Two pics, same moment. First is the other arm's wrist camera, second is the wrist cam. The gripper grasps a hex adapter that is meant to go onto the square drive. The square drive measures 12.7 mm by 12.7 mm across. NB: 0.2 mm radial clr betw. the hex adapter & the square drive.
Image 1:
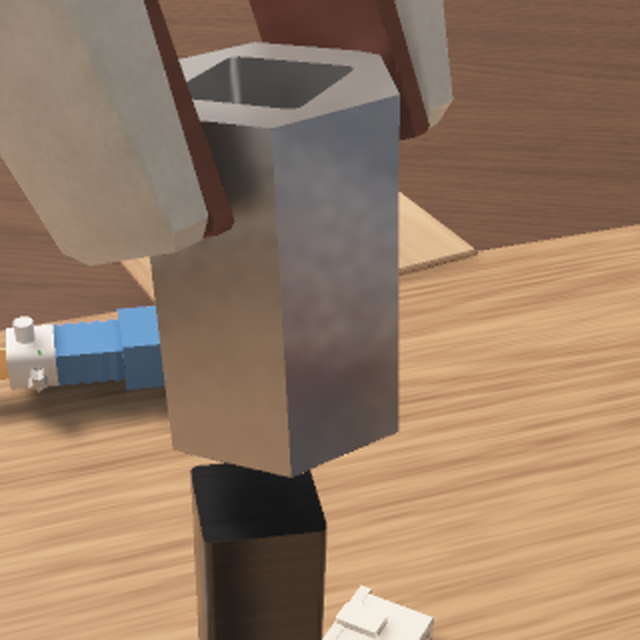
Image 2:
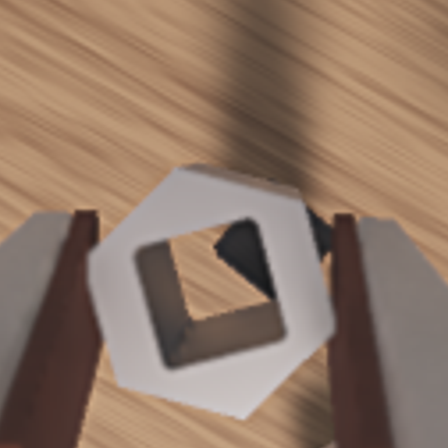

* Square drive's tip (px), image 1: [257, 497]
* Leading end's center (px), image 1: [281, 410]
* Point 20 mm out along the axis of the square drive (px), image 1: [256, 333]
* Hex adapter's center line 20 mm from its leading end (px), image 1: [271, 230]
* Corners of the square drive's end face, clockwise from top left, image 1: [189, 466], [305, 454], [329, 530], [203, 544]
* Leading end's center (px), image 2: [226, 260]
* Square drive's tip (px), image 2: [277, 242]
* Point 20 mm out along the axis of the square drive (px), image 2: [280, 239]
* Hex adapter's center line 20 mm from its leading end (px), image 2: [217, 278]
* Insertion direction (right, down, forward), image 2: [-0.02, 0.01, 1.00]
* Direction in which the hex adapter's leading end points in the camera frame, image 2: [0.00, -0.09, 1.00]
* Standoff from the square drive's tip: 6.4 mm
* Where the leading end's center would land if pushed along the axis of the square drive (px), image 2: [227, 260]
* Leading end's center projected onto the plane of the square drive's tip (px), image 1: [281, 458]

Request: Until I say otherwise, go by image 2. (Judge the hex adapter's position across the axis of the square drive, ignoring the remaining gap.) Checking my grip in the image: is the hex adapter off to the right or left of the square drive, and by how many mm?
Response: Left, 6.7 mm

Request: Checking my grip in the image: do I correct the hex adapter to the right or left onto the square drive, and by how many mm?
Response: Right, 6.7 mm

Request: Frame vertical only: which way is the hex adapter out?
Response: Toward the bottom

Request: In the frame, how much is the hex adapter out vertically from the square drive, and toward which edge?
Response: 2.5 mm, toward the bottom edge

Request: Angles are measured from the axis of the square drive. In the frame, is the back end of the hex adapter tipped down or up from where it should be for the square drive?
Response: down

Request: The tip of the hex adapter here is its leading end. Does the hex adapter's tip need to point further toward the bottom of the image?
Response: Yes

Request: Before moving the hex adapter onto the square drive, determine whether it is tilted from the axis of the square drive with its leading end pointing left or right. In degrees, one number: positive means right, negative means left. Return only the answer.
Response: +1

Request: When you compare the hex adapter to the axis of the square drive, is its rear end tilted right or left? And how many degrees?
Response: 1° left

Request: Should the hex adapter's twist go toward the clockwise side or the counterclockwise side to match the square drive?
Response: counterclockwise

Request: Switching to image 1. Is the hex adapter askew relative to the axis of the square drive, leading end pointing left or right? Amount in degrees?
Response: 3° right
